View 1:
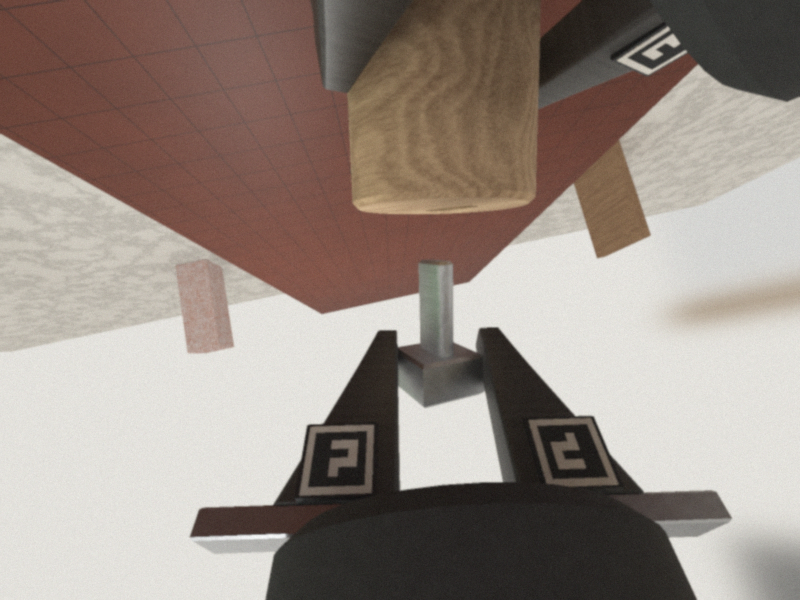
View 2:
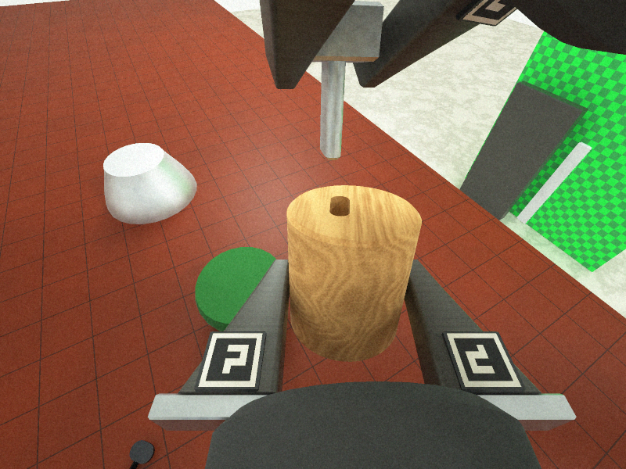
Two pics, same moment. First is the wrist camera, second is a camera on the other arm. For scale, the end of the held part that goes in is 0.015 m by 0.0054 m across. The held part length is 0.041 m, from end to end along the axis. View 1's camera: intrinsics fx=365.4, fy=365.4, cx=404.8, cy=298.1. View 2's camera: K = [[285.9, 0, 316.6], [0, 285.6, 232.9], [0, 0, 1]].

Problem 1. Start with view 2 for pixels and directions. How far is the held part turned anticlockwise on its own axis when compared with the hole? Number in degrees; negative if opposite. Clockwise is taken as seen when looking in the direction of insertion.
13.3
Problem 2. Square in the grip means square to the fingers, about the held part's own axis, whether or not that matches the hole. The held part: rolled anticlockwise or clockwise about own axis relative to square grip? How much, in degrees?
24.9 deg clockwise
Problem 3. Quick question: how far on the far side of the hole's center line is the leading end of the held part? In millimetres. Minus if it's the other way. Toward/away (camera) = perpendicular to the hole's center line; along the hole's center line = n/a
11
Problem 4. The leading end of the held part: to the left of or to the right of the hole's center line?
left
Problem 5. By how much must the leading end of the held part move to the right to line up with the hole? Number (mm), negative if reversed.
4
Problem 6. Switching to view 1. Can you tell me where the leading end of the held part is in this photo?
(435, 260)
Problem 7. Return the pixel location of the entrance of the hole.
(450, 208)
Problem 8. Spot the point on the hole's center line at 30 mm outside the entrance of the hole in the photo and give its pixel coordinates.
(451, 321)
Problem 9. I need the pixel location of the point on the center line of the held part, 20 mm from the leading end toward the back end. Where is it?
(435, 325)
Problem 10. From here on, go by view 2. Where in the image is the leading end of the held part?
(329, 155)
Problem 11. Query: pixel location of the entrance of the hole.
(339, 205)
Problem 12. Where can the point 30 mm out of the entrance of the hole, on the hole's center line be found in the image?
(346, 109)
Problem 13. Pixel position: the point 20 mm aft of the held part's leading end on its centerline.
(332, 90)
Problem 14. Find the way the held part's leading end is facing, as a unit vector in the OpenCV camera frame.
[-0.01, 0.87, 0.50]
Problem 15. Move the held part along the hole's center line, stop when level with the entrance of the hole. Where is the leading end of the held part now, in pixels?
(328, 192)
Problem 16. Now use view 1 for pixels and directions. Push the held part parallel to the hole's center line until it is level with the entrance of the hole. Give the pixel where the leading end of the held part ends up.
(434, 212)
